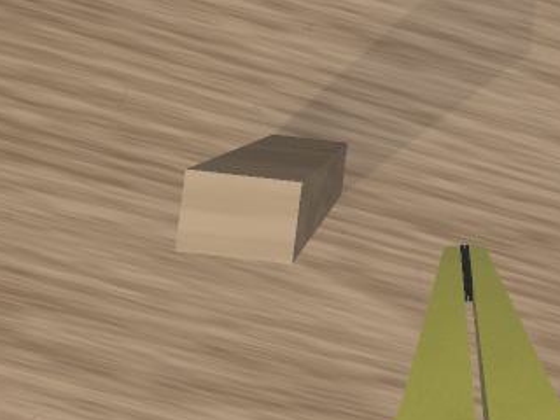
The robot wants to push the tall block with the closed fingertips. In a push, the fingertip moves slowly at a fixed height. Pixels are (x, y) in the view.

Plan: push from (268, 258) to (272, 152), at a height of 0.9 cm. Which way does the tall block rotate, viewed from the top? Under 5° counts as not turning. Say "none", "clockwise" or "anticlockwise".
clockwise
